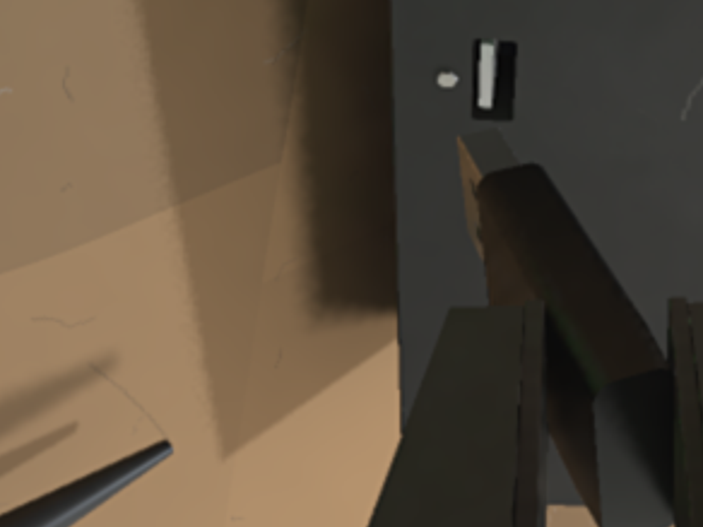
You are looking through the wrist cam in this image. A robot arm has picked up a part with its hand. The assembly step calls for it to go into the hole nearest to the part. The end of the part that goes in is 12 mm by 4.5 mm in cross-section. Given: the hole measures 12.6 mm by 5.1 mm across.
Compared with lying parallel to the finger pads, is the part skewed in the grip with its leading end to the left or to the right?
left
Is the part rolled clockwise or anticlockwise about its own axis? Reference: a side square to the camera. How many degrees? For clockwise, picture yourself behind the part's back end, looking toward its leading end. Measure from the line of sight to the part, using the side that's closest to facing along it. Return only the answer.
19.6° clockwise
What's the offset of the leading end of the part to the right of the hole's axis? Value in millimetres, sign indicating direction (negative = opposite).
0.0
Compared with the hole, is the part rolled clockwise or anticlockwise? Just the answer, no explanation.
anticlockwise
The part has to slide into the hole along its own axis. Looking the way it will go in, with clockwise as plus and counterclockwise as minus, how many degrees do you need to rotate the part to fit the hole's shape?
+5.3°
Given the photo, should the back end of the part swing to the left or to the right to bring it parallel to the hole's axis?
left
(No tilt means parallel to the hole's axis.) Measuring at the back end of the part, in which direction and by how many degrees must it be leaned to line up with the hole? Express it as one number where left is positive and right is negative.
+18.6°
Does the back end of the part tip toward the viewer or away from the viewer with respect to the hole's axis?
toward
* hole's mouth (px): (493, 81)
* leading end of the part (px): (482, 180)
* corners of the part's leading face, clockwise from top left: (456, 135), (498, 126), (507, 223), (467, 233)
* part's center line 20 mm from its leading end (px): (541, 284)
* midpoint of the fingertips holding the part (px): (606, 365)
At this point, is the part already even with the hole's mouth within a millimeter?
no
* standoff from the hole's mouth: 15.6 mm
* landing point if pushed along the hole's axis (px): (493, 81)
